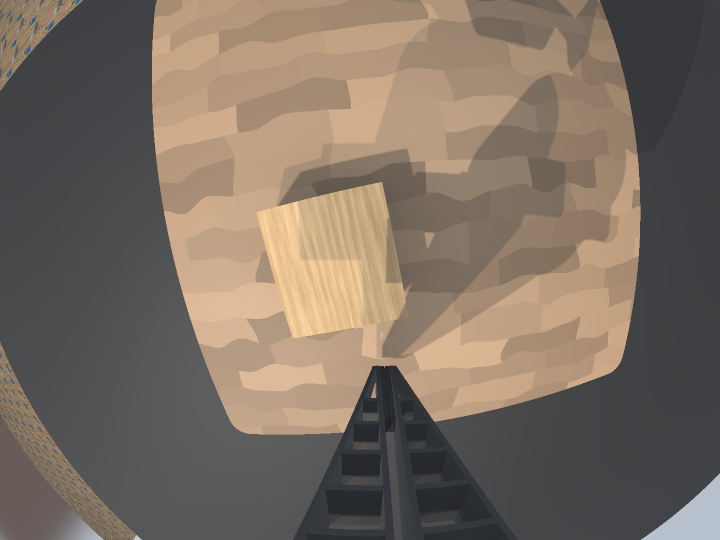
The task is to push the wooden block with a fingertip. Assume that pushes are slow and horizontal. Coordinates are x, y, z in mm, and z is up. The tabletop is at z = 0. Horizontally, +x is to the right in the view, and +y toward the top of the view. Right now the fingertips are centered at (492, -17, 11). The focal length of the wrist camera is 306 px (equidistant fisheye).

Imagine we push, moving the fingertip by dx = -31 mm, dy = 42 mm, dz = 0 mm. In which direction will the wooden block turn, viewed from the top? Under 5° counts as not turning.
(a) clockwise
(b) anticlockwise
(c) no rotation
a

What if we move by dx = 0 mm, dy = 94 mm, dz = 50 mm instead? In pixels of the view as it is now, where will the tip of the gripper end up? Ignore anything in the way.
(404, 161)
